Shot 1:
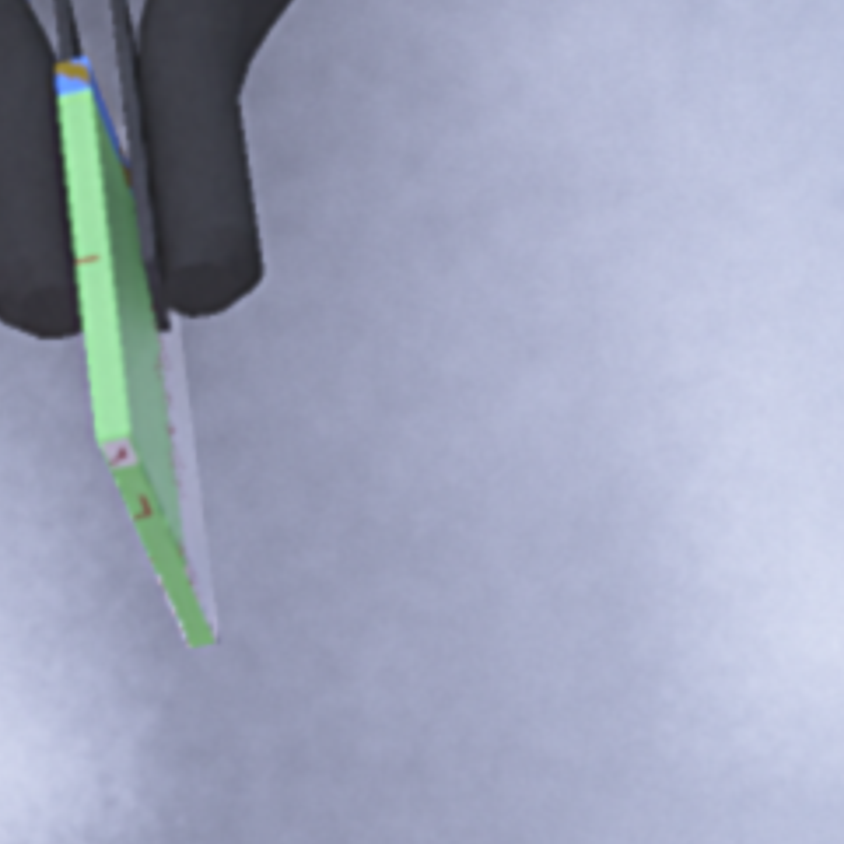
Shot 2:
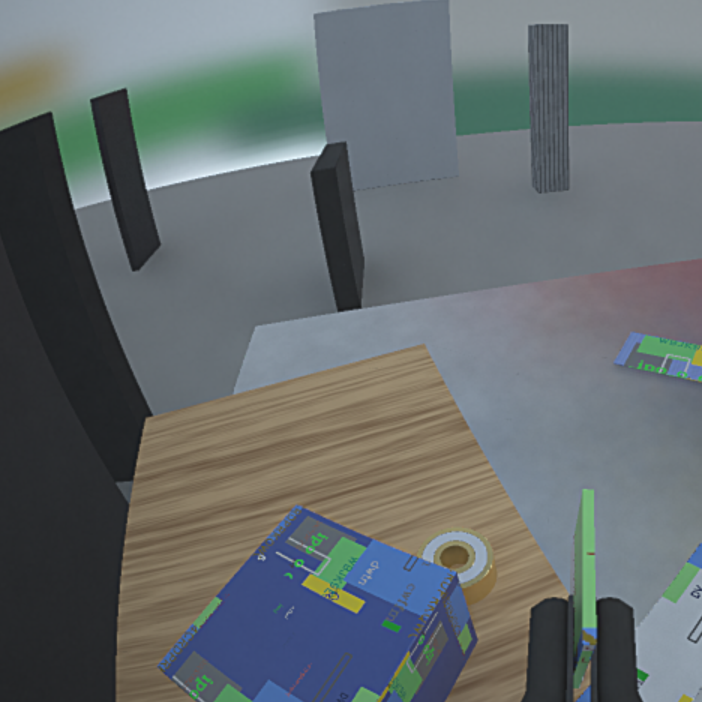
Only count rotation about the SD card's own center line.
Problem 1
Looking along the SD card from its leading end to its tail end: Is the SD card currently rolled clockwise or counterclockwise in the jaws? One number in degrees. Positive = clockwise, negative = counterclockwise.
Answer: -6

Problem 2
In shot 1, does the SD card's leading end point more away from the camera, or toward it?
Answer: toward
